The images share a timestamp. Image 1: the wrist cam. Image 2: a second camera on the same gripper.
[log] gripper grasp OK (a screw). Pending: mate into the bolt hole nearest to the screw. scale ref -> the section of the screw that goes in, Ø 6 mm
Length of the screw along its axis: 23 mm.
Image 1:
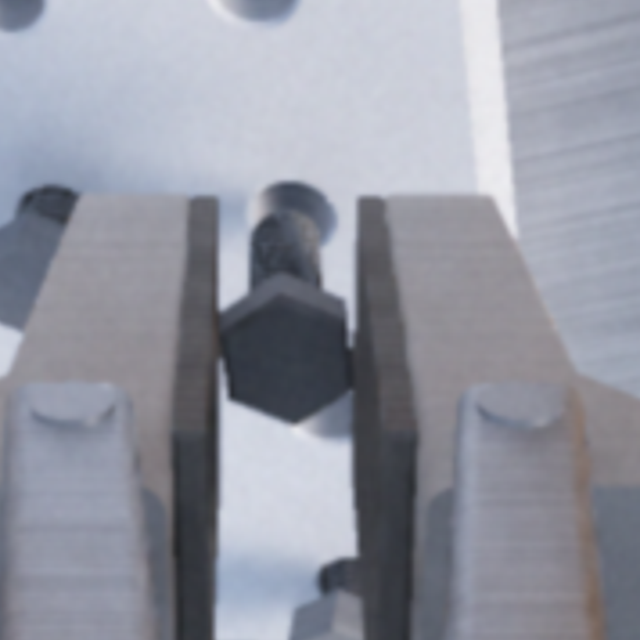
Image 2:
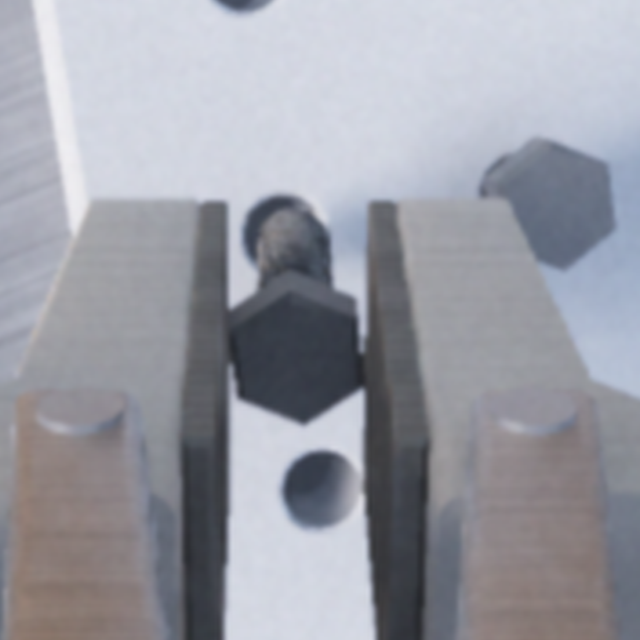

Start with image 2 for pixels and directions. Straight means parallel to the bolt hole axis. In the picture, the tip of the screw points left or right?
right
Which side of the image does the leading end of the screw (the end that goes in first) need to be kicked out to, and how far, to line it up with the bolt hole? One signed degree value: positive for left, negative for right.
9°
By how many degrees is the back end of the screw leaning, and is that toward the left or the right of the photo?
9°, toward the left.
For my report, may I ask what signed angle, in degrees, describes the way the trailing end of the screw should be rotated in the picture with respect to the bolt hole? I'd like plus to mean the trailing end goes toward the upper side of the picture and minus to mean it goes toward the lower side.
+16°
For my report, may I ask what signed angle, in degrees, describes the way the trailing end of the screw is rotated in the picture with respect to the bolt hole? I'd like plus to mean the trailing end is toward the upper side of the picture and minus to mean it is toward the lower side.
-16°
